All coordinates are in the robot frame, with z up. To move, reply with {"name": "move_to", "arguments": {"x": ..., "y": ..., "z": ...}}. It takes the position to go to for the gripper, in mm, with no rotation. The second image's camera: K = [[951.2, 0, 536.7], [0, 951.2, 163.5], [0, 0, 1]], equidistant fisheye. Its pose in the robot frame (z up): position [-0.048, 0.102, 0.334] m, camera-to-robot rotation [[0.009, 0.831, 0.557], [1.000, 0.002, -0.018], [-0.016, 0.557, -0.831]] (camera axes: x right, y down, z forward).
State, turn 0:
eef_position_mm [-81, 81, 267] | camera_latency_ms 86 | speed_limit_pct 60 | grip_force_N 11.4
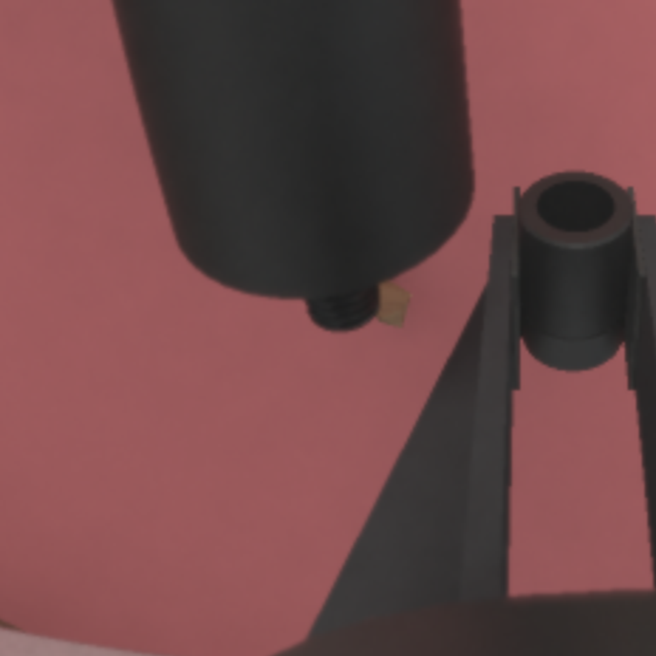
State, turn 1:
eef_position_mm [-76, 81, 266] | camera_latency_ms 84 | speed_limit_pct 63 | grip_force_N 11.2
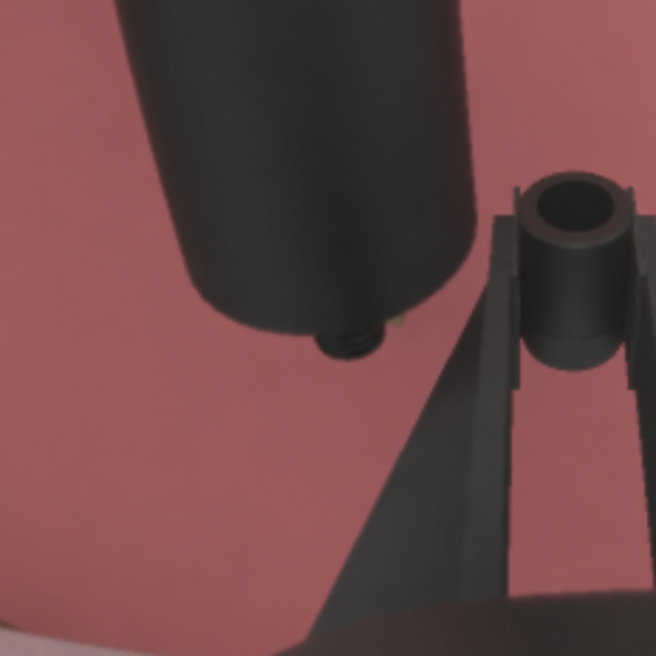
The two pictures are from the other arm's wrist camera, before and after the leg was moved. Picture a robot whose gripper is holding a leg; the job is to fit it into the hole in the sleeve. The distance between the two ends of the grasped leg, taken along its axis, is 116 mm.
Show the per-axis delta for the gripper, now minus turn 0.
[5, 0, -1]

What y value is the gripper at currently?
81 mm

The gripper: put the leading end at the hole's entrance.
{"name": "move_to", "arguments": {"x": -78, "y": 105, "z": 244}}

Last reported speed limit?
63%
